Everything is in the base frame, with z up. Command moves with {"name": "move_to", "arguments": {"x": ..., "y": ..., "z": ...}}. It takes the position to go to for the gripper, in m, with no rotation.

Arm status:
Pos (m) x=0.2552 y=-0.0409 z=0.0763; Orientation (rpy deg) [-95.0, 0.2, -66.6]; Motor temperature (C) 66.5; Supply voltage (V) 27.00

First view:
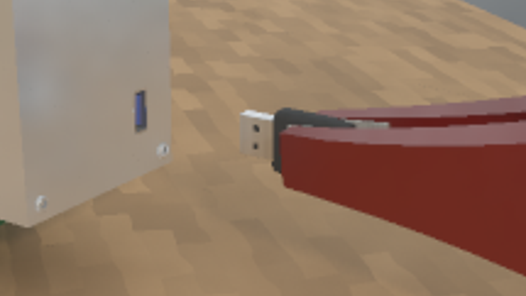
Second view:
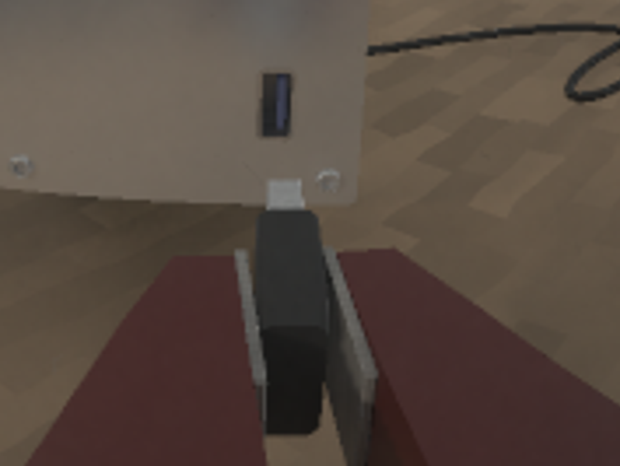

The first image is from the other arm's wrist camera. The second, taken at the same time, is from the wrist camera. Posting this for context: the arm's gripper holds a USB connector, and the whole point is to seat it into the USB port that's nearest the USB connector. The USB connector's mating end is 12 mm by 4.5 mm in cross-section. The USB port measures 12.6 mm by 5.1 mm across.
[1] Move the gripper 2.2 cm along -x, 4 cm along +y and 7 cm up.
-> {"name": "move_to", "arguments": {"x": 0.2332, "y": -0.0009, "z": 0.1463}}

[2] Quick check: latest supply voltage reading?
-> 27.00 V
